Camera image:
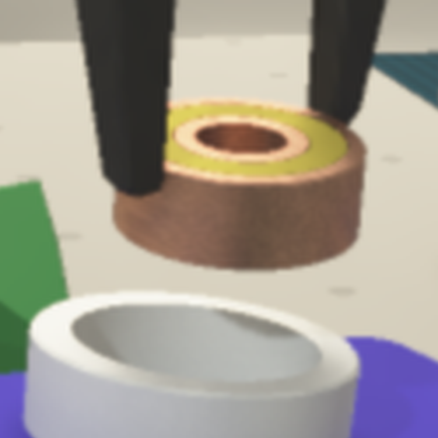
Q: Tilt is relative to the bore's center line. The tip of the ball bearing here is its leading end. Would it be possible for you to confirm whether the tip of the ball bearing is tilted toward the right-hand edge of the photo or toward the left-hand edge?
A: It is tilted toward the right-hand edge.
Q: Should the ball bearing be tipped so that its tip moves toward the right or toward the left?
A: Its tip should move toward the left.
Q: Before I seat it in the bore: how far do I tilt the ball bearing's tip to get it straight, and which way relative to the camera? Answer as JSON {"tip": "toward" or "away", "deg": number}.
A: {"tip": "toward", "deg": 8}
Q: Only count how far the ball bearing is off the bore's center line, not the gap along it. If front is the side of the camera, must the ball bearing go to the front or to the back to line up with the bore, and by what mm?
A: To the front, 3.1 mm.
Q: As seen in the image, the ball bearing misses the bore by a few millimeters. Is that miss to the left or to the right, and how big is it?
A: To the right, 2.7 mm
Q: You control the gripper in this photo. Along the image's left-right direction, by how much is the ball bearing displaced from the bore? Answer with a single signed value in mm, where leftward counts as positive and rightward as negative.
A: -2.7 mm
